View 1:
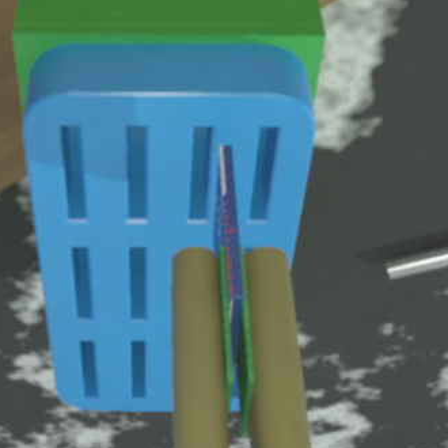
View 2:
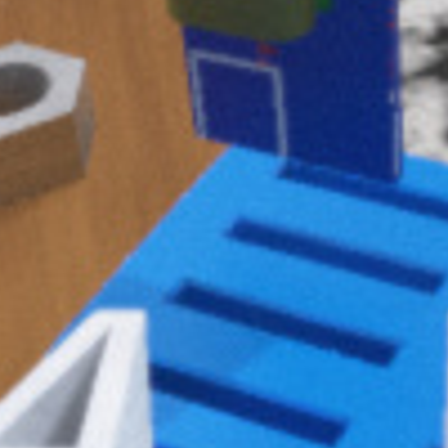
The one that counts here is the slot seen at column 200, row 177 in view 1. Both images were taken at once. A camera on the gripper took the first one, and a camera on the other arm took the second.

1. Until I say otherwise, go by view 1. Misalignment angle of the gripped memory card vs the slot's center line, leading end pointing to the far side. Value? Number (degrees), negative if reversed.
0.0

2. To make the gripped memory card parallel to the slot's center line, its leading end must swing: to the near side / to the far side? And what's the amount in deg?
0.0 degrees

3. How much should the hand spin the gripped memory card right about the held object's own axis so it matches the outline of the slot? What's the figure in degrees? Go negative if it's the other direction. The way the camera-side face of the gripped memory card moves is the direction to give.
0.5

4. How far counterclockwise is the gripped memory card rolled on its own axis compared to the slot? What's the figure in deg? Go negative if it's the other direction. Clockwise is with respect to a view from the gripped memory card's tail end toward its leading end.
0.5

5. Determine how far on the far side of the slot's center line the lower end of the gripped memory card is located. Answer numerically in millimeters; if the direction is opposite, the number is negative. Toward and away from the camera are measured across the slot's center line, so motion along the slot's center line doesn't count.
-5

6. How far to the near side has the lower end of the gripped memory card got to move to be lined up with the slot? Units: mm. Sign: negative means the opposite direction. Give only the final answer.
-5
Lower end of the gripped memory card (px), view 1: (221, 193)
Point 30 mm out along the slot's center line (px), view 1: (205, 306)
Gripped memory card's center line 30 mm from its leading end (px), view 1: (231, 333)
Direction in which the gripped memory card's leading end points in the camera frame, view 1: [0.00, -0.74, 0.68]
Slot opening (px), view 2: (333, 252)
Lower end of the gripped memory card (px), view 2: (297, 156)
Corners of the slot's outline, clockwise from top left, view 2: (238, 215), (447, 272), (434, 292), (223, 233)
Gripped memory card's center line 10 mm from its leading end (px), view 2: (290, 77)
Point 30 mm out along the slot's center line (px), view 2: (317, 12)
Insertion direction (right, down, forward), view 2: [0.06, 0.72, 0.70]
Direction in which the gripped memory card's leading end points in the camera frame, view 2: [0.06, 0.72, 0.70]
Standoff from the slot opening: 9 mm
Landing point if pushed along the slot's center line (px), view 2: (302, 222)
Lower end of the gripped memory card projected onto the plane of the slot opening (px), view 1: (219, 157)
